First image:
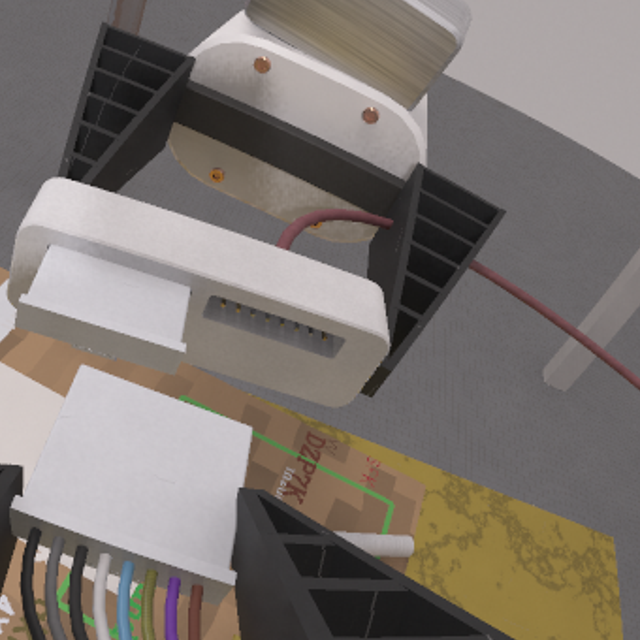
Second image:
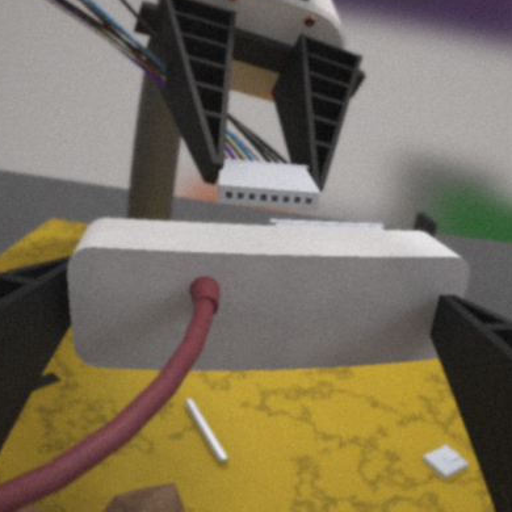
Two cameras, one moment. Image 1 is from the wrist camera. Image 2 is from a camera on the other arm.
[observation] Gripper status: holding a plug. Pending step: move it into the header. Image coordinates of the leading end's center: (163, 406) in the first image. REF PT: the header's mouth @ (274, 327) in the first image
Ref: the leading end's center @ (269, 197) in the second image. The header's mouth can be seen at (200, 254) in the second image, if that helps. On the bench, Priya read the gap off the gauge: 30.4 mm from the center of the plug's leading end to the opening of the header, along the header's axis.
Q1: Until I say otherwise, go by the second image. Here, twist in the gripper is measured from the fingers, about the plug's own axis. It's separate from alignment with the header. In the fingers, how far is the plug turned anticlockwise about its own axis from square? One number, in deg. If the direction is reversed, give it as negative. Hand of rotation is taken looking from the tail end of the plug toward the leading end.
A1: -11.3

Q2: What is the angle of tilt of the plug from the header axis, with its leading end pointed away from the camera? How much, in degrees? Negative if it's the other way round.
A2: 1.0

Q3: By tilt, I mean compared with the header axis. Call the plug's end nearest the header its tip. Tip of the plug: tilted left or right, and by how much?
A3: Left by 5.8°

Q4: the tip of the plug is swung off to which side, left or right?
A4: left
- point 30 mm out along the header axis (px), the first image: (268, 455)
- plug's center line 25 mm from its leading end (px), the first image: (122, 544)
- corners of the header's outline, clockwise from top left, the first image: (211, 294), (347, 339), (333, 359), (200, 316)
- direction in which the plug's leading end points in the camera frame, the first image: [0.17, -0.64, 0.75]
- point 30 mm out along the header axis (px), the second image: (196, 211)
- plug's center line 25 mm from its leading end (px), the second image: (262, 173)
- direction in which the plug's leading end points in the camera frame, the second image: [0.16, 0.31, -0.94]
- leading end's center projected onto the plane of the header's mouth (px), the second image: (295, 236)
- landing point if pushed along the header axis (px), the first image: (187, 279)

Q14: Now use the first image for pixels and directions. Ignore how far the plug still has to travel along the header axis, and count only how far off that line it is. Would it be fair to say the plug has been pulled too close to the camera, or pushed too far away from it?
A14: pulled

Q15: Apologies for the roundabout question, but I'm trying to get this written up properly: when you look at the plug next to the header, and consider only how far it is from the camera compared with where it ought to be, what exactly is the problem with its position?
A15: It's too close to the camera
